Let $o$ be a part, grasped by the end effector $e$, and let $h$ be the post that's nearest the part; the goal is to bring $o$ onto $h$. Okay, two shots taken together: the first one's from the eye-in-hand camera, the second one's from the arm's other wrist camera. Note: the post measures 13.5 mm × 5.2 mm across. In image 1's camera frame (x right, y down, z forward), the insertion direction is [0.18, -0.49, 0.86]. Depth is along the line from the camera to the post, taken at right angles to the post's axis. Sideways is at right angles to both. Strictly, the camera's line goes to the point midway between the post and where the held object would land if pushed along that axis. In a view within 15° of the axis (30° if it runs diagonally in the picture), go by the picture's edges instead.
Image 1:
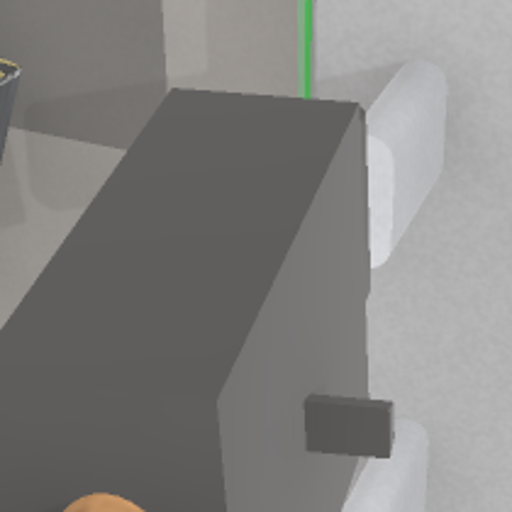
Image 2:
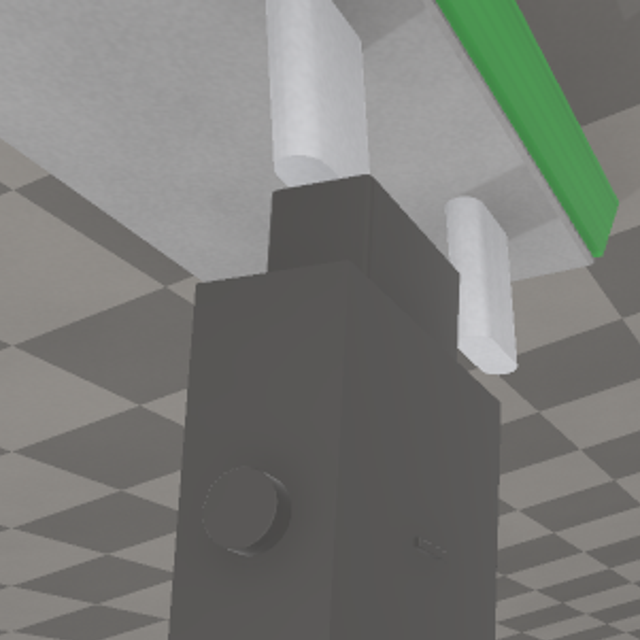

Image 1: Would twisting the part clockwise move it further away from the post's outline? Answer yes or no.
No

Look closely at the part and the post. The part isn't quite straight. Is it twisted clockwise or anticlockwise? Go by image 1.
anticlockwise

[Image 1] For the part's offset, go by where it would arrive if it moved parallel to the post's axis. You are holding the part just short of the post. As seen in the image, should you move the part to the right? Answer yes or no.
Yes

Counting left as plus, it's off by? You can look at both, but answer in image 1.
4.3 mm

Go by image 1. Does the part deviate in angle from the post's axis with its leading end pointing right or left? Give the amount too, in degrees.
left, 6°

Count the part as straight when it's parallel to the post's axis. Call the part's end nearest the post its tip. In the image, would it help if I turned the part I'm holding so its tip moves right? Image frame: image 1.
Yes
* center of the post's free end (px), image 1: (365, 202)
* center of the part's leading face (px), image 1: (310, 197)
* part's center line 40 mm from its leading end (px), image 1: (181, 464)
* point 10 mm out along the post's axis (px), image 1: (332, 250)
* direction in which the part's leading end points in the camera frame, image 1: [0.10, -0.54, 0.84]
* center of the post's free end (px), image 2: (325, 193)
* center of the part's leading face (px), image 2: (372, 234)
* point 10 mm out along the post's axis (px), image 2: (330, 287)
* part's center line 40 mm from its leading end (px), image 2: (353, 625)
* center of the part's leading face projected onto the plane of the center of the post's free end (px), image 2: (369, 195)
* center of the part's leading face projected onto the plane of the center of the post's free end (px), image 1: (324, 178)

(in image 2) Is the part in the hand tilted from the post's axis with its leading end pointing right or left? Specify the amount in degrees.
right, 6°
